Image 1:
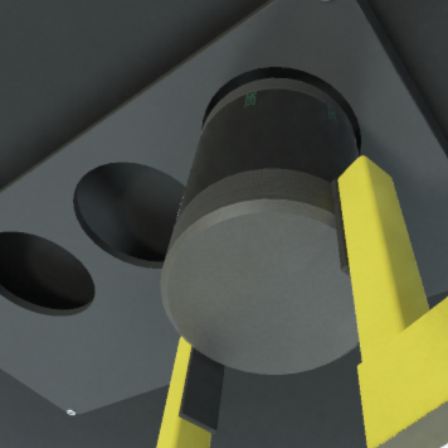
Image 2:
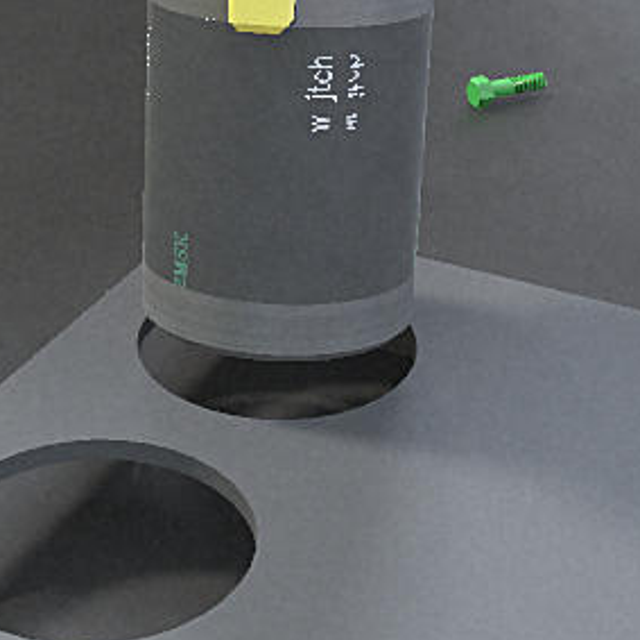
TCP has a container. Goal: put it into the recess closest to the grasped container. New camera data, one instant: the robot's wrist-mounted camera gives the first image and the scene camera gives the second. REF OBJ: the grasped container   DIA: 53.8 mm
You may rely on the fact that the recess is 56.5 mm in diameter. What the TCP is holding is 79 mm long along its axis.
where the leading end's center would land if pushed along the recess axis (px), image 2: [275, 341]
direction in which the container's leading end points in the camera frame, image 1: [0.03, -0.61, 0.80]
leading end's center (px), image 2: [276, 314]
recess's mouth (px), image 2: [276, 341]
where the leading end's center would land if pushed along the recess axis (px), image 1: [279, 143]
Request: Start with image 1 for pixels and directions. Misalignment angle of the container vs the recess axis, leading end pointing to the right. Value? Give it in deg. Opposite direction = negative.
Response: -5
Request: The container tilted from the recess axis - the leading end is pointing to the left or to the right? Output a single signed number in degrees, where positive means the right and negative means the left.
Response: -5
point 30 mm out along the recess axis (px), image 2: [278, 208]
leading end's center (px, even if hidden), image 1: [277, 153]
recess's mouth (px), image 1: [280, 143]
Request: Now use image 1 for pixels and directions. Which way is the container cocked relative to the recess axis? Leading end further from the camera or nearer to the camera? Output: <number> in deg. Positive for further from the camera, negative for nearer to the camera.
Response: 9
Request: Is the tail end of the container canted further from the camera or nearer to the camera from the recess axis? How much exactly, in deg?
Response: 9° nearer
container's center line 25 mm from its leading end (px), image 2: [281, 194]
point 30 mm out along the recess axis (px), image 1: [268, 195]
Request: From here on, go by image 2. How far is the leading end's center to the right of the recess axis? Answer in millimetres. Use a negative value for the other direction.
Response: 0
